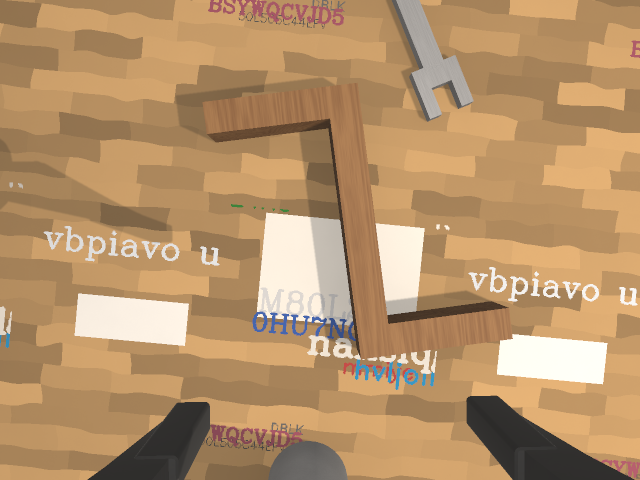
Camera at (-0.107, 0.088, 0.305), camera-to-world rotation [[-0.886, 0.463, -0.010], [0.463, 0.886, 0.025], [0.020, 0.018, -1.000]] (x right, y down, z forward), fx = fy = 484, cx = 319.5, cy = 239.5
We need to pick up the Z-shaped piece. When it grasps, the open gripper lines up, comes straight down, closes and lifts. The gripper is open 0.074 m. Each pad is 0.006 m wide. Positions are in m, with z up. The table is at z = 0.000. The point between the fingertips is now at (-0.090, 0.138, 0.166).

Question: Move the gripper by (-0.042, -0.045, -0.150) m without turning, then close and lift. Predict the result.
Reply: It's held firmly, and lifts cleanly.

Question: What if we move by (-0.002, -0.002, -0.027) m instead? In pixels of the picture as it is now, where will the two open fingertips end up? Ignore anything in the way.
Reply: (228, 378) and (442, 374)

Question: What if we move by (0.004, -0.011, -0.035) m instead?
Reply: (207, 357) and (411, 353)

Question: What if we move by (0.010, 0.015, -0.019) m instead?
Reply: (216, 448) and (440, 443)

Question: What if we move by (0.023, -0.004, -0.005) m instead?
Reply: (141, 433) and (388, 427)

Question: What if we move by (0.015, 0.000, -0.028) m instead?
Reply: (188, 405) and (401, 400)

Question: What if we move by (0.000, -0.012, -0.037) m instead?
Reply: (215, 347) and (418, 343)

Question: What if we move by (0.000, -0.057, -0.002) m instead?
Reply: (118, 239) and (374, 235)
